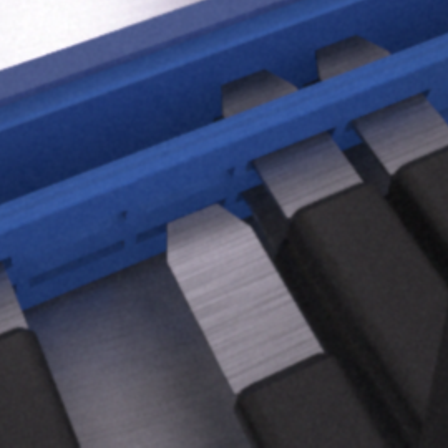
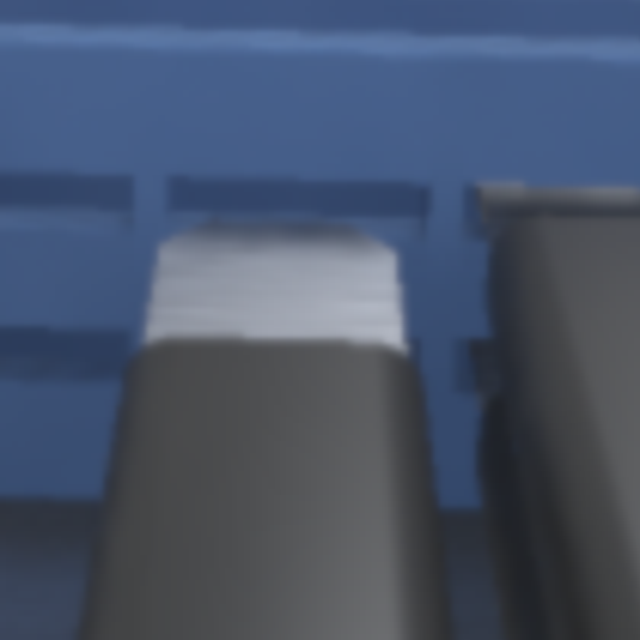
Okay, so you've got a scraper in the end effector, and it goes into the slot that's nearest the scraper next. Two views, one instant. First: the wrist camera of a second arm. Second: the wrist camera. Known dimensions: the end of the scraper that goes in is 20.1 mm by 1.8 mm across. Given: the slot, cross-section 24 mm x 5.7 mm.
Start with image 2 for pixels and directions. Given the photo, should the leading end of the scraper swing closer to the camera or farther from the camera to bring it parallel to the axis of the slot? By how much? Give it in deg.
0°
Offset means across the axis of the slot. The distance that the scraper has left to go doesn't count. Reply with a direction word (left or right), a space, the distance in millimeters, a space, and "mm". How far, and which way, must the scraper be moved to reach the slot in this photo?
right 1.8 mm
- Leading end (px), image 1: [191, 214]
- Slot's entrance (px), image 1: [187, 191]
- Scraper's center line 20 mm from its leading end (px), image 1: [236, 296]
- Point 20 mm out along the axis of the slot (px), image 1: [230, 269]
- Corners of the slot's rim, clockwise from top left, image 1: [139, 204], [235, 166], [232, 178], [138, 216]
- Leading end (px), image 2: [277, 225]
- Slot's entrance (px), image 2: [297, 208]
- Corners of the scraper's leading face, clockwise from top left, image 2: [209, 218], [346, 222], [346, 231], [209, 227]
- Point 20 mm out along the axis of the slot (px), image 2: [298, 290]
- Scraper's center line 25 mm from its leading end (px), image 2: [274, 337]
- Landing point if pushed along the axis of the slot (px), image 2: [278, 203]
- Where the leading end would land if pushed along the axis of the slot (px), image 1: [180, 193]
